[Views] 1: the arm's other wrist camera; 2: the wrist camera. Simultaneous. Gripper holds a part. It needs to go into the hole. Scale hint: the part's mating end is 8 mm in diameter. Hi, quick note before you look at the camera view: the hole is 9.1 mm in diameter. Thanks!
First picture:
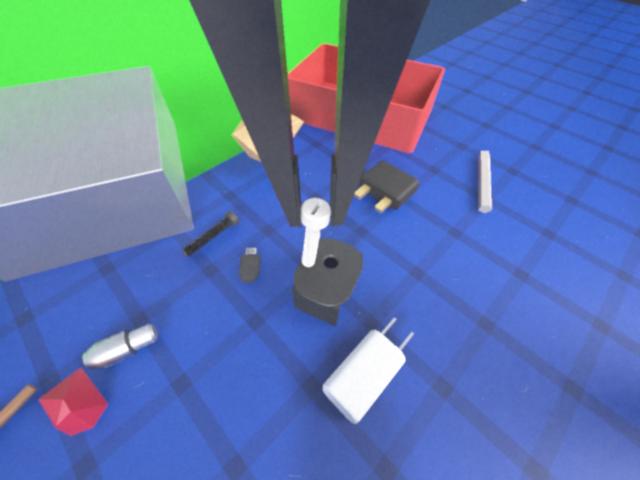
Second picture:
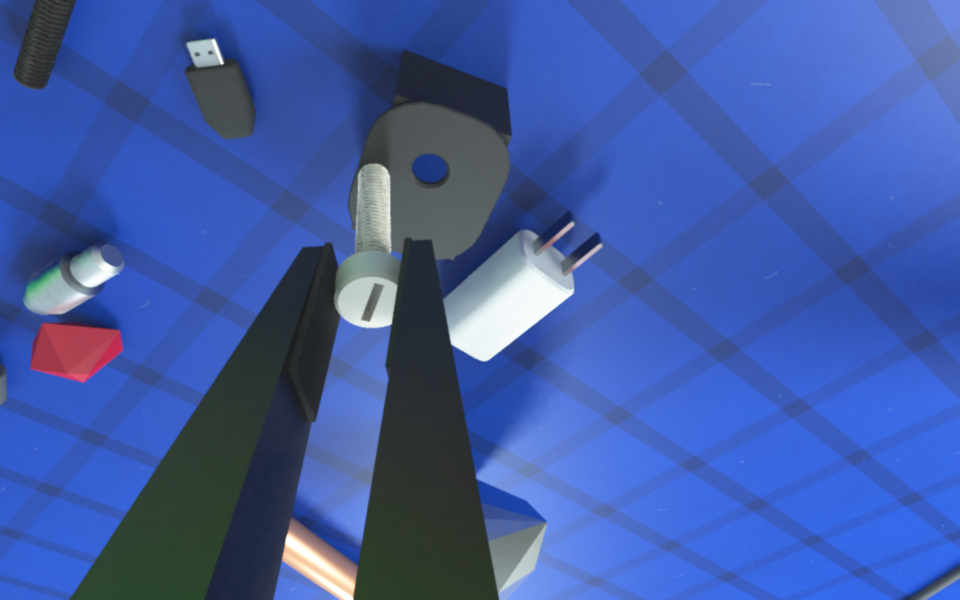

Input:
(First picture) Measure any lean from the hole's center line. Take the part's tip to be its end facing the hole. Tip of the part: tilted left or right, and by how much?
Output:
Left by 5.5°
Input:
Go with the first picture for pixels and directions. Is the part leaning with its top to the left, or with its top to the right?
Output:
Top to the right
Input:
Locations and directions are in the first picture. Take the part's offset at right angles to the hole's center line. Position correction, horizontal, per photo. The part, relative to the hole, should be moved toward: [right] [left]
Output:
Right
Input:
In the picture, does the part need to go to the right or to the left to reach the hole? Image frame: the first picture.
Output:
It needs to go to the right.
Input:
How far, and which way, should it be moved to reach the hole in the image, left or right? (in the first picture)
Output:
14.3 mm right
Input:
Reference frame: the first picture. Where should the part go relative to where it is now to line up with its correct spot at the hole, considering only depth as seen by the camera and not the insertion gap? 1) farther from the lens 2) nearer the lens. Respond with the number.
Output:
1
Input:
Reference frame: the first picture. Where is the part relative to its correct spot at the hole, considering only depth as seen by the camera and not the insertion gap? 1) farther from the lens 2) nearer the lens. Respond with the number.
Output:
2
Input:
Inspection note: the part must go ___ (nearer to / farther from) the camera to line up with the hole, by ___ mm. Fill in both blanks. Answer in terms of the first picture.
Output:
Farther from, 0.7 mm
